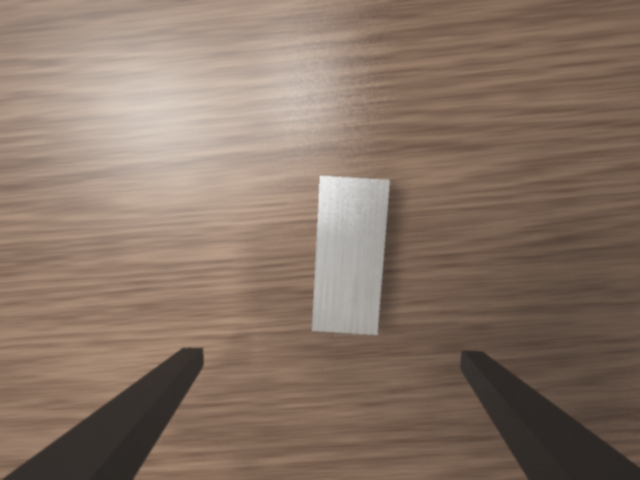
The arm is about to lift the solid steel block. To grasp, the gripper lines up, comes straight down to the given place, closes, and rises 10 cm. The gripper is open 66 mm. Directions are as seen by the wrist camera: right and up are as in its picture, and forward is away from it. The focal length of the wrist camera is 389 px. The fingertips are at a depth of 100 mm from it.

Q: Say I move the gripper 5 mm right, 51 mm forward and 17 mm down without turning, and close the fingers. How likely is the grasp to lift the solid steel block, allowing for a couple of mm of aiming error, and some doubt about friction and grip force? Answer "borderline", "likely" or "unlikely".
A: unlikely

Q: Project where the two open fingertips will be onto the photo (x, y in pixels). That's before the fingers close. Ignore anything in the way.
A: [256, 359] and [426, 362]

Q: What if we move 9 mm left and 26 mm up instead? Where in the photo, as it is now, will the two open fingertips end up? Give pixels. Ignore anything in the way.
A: [168, 254] and [424, 255]

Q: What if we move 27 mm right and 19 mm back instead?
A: [303, 382] and [624, 387]
